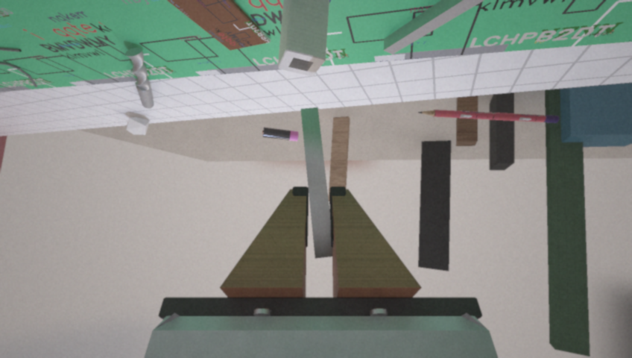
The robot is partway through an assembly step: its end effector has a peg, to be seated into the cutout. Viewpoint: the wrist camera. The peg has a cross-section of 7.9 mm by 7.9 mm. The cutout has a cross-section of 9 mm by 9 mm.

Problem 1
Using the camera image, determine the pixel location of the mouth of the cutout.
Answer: (300, 64)

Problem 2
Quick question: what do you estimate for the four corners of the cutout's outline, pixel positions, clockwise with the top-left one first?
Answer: (293, 57), (313, 62), (307, 71), (288, 66)

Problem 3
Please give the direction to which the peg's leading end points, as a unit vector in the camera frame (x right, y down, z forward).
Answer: [-0.10, -0.96, 0.27]

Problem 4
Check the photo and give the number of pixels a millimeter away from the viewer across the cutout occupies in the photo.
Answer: 1.1

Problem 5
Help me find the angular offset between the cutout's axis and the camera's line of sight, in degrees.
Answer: 63

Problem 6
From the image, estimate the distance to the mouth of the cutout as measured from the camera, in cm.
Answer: 13.7 cm

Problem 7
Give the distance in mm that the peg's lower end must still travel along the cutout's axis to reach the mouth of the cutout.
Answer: 18 mm

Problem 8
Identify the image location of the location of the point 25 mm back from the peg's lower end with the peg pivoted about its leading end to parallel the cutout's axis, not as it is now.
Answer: (305, 165)

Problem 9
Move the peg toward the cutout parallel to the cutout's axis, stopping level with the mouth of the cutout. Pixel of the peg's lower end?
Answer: (312, 75)

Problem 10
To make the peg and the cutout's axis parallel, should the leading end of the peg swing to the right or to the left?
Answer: Right

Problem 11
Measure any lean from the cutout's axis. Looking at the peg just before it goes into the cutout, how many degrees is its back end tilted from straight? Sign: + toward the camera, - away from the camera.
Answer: +10°

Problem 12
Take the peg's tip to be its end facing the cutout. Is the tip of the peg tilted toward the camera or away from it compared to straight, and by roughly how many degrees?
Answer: Away from the camera, 10°

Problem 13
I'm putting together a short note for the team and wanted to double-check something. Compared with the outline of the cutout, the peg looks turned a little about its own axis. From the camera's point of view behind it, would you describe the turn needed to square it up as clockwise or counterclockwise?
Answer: Clockwise

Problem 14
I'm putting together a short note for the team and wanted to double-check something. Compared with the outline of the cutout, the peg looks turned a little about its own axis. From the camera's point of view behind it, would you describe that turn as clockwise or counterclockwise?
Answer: Counterclockwise

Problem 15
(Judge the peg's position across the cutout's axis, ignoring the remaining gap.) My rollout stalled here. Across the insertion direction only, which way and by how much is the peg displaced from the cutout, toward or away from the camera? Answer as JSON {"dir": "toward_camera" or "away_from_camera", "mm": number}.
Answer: {"dir": "away_from_camera", "mm": 9}

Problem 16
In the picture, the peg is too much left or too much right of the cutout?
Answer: Too much right

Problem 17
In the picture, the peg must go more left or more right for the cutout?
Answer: More left
